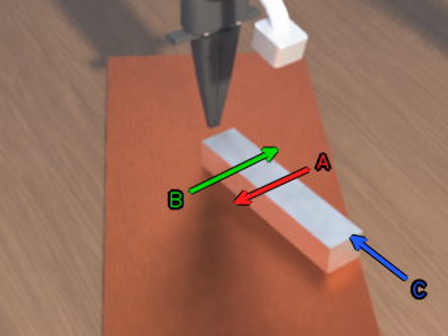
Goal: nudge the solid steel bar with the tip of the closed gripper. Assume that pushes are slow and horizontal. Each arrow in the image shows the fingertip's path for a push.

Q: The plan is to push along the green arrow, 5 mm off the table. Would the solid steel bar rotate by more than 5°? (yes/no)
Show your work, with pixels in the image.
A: The push goes from (191, 191) to (275, 150).
In the image, it goes mostly right.
The center of mass is at (277, 196). Projected to the push's height, it's at (276, 203).
The push's line passes above the center of mass.
Pushing right, above the center of mass, turns it clockwise.
Answer: yes
